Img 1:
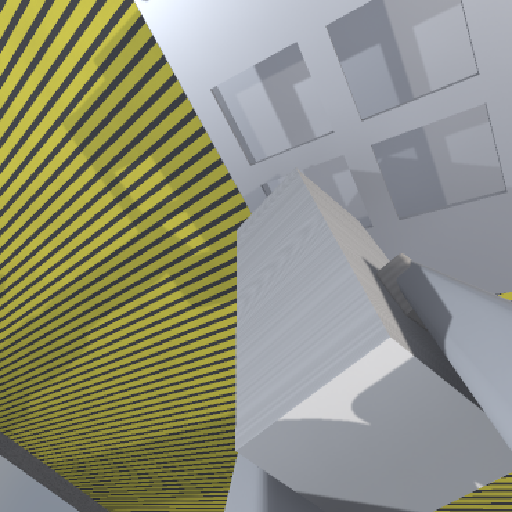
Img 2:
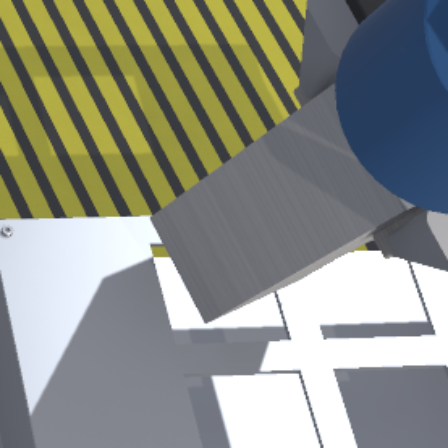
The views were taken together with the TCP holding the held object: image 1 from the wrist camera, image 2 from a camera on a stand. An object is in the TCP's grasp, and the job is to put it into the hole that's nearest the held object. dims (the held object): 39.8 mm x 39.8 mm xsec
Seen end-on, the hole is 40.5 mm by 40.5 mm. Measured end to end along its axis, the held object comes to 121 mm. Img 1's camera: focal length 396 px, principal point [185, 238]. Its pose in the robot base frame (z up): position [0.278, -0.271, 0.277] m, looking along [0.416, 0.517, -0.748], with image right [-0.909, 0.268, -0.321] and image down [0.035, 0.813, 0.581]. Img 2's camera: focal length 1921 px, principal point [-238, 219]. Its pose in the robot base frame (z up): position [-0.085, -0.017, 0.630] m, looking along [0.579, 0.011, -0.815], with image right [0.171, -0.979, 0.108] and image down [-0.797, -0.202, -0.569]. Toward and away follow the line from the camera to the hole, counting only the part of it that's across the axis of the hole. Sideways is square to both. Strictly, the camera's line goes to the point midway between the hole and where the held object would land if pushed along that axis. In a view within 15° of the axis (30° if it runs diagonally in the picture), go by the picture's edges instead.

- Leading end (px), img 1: [296, 225]
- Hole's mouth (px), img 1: [315, 205]
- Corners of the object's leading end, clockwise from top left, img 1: [295, 167], [359, 221], [297, 277], [236, 229]
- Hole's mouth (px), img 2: [219, 291]
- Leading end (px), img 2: [224, 249]
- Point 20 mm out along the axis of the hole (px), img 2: [238, 258]
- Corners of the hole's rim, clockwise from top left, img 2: [149, 243], [261, 240], [291, 340], [175, 344]
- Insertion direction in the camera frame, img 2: [-0.11, 0.57, 0.82]
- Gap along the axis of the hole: 1.3 cm
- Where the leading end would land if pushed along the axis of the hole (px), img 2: [213, 270]
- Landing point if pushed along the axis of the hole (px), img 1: [299, 211]

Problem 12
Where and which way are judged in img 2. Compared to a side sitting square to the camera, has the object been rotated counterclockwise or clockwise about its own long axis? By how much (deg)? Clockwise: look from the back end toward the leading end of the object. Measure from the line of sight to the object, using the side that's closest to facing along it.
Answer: Clockwise, 7°

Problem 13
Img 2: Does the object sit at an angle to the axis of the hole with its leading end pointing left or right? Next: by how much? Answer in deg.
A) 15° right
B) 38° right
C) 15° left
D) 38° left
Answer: C

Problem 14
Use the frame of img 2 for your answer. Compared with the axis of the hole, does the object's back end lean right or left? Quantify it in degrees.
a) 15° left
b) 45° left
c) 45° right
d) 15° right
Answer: d

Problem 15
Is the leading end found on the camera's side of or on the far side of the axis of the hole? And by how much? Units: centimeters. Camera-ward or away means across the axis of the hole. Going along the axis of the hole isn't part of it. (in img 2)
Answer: Far side, 0.7 cm

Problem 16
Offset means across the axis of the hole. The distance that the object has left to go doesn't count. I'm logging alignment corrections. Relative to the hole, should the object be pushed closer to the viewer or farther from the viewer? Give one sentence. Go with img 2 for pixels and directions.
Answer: It should be pushed closer to the viewer.

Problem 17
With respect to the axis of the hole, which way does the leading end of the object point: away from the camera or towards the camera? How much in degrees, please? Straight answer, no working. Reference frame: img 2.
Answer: Away, 10°

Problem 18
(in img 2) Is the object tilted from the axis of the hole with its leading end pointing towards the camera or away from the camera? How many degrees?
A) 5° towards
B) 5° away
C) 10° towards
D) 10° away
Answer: D

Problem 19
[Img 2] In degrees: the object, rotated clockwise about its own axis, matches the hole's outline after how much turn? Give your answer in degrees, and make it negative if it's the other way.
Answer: 23

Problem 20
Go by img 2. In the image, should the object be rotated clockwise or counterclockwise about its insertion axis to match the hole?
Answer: clockwise

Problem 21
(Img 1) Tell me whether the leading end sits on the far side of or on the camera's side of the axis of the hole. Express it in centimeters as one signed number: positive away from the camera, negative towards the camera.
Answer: 0.4

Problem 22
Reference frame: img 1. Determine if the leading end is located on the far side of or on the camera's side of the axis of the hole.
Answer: Far side
